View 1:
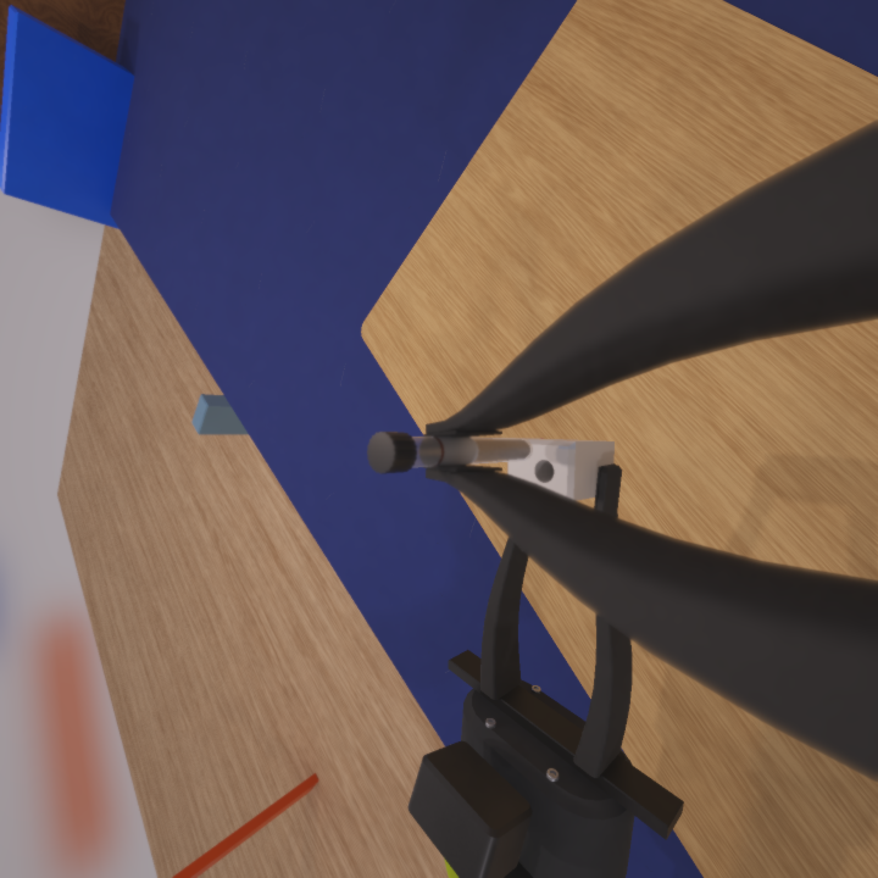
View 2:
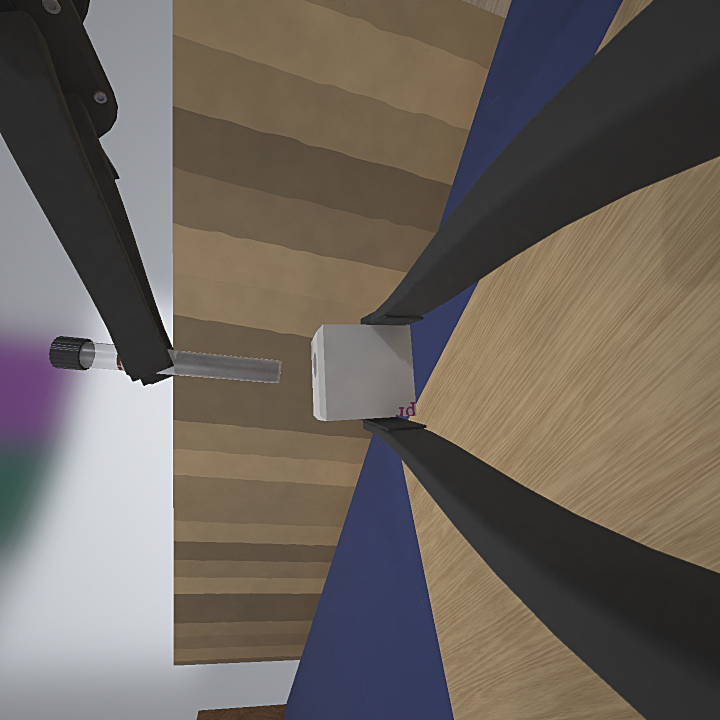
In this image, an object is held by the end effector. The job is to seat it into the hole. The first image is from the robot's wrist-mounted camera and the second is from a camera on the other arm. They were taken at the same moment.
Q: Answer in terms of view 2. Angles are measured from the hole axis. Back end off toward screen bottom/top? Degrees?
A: Toward screen top, 7°
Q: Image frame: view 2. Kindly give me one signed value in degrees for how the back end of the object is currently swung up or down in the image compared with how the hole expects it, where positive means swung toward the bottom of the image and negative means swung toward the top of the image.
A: -7°
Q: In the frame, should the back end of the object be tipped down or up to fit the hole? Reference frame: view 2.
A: down
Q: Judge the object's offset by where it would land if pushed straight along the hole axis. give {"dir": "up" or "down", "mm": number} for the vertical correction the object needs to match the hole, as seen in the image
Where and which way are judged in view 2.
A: {"dir": "up", "mm": 2}
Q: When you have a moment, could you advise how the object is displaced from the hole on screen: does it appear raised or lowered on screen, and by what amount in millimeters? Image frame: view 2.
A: Lowered, 2 mm
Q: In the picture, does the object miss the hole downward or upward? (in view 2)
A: It misses downward in the picture.
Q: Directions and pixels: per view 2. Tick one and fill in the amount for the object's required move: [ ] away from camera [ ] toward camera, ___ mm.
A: Toward camera, 8 mm
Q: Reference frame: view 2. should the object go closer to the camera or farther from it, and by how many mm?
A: closer to the camera, 8 mm
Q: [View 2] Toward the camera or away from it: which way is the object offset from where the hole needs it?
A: Away
